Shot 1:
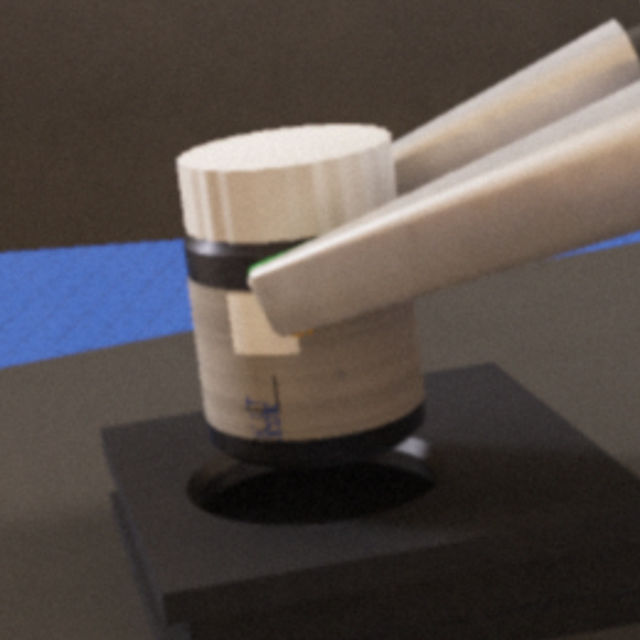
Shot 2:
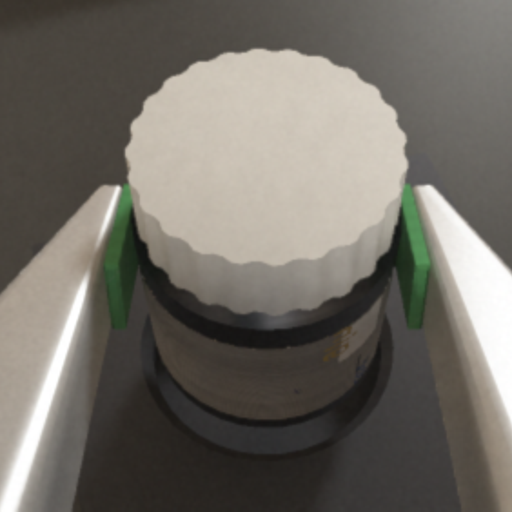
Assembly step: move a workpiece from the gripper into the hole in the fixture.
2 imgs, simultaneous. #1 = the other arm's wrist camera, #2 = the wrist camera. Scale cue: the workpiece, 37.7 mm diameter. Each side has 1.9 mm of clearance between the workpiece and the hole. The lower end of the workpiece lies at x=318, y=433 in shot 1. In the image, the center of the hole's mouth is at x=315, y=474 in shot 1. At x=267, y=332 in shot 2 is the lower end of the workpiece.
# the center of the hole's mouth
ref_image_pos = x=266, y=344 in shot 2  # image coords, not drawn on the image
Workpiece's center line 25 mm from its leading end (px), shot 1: x=301, y=295
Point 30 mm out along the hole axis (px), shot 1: x=295, y=310
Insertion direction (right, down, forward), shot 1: [0.14, 0.97, 0.20]
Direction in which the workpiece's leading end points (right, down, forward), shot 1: [0.14, 0.97, 0.20]
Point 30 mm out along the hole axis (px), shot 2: x=266, y=257
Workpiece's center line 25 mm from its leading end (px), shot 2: x=266, y=256
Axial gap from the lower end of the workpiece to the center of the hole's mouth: 7.5 mm
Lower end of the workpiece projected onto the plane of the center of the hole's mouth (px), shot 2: x=267, y=351
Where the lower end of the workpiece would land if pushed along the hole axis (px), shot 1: x=323, y=474
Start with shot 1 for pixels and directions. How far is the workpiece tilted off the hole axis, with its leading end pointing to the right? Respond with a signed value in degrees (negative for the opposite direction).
0.2
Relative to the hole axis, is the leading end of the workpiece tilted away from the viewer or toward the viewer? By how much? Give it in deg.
0.1° away
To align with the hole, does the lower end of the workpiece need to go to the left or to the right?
Left
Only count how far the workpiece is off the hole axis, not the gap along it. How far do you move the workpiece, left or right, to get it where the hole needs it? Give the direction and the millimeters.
1.4 mm left
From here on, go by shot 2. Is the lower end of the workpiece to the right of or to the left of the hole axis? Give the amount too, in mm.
0.0 mm
